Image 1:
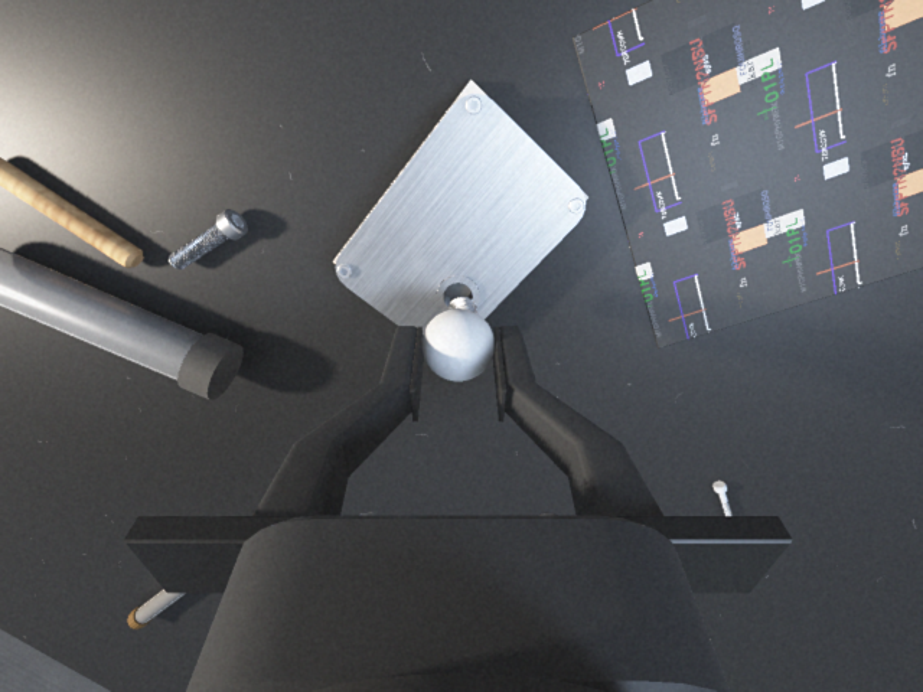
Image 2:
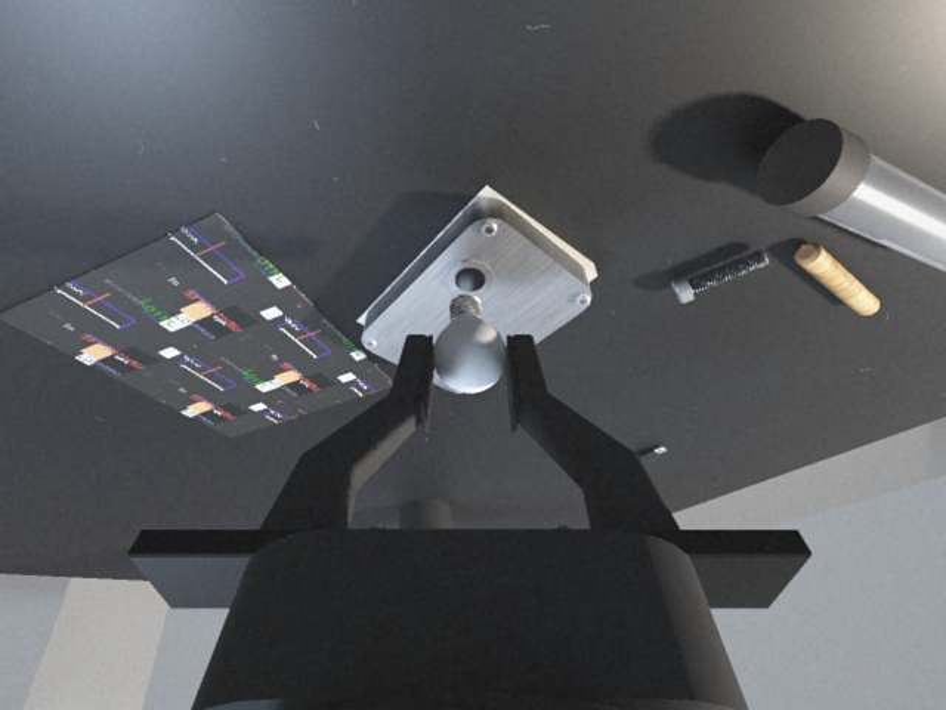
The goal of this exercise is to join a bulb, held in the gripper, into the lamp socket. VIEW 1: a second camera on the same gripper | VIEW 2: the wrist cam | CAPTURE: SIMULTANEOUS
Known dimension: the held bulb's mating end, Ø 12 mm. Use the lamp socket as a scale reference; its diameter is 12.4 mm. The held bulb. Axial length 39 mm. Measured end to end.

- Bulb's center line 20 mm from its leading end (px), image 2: [468, 341]
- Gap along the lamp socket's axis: 14.6 mm
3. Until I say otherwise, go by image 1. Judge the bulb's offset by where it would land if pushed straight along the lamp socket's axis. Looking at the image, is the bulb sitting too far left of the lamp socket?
No
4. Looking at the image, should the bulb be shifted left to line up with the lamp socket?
Yes
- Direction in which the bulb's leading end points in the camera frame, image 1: [0.07, -0.51, 0.86]
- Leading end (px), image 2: [465, 305]
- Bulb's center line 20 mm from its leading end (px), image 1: [459, 335]
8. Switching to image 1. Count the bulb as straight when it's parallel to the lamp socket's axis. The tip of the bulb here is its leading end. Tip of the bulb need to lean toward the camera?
No
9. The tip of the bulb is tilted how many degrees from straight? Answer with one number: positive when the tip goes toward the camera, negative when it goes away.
+4°
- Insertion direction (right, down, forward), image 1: [0.00, -0.45, 0.89]
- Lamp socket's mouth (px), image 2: [470, 280]
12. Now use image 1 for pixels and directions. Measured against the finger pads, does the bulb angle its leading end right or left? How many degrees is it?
4° right
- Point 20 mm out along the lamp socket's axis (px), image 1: [458, 315]
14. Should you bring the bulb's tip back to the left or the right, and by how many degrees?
The left, 4°
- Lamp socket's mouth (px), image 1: [458, 296]
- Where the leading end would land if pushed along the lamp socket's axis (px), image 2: [465, 280]
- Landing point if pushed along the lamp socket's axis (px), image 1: [462, 296]
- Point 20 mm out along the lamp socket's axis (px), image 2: [470, 315]
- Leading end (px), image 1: [462, 310]
